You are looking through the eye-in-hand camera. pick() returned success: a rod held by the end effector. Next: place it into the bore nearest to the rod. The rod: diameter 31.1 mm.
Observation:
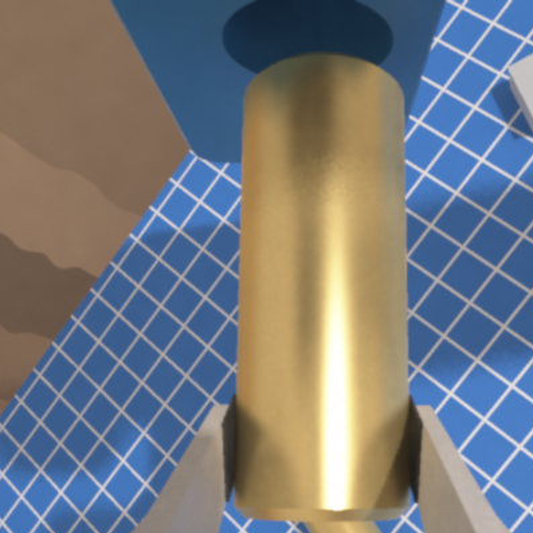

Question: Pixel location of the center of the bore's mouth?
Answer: [308, 44]

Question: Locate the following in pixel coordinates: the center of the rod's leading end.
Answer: [323, 97]

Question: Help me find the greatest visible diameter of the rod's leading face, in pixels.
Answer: 139

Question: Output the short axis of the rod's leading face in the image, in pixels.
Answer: 82

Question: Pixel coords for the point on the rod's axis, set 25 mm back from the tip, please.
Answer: [323, 219]

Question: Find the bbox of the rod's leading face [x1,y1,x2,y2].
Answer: [254, 52, 393, 133]

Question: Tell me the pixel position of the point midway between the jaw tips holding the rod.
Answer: [322, 430]

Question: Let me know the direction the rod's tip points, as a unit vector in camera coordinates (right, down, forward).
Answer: [0.00, -0.99, 0.15]

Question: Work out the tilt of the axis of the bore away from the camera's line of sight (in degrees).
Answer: 62

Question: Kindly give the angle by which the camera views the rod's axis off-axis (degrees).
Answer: 58

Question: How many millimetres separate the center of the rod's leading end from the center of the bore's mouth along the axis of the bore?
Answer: 11.1 mm

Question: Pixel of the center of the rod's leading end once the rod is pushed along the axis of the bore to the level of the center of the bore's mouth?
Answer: [324, 40]

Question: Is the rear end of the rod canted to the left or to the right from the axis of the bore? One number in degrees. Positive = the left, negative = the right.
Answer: 0

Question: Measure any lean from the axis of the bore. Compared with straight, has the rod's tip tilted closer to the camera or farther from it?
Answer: Farther from the camera.

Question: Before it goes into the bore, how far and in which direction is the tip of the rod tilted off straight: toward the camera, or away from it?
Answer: 8° away from the camera

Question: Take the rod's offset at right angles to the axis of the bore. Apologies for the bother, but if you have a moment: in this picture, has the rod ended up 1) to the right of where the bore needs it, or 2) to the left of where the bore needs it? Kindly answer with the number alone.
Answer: 1

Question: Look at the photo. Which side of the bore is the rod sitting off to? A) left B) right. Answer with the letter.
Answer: B

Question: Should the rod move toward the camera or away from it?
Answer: away

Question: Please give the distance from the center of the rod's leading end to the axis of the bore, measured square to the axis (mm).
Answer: 3.5
